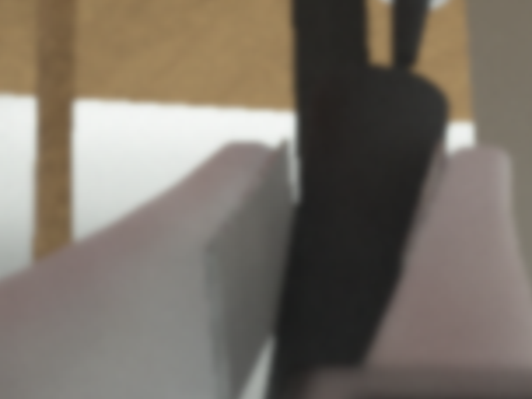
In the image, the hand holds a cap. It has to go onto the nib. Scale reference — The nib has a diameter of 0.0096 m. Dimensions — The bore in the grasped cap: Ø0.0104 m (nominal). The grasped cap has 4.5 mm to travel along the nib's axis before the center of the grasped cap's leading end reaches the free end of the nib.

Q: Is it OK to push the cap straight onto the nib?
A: Not yet. Shift the cap 2 mm right and 1 mm toward the camera. Then guide it straight on.
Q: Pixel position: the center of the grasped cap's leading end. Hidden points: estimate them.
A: (382, 101)
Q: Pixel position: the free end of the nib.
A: (404, 61)
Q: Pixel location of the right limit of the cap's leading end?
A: (450, 109)
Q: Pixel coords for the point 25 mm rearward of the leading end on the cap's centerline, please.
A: (354, 328)
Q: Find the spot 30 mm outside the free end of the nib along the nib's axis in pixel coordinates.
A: (373, 329)
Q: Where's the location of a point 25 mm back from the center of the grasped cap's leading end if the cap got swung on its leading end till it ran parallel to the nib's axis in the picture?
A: (354, 327)
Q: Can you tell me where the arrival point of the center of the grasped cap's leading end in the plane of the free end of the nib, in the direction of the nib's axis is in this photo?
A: (387, 66)
